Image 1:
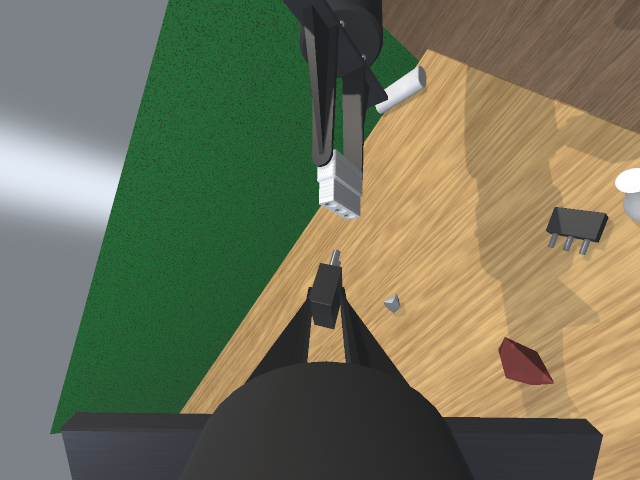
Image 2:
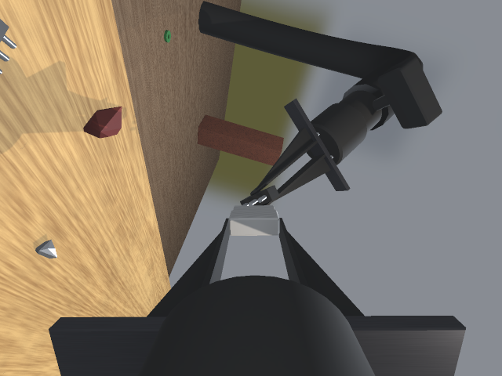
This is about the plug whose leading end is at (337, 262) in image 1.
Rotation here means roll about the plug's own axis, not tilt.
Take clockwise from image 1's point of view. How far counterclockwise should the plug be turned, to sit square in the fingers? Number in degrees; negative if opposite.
-4
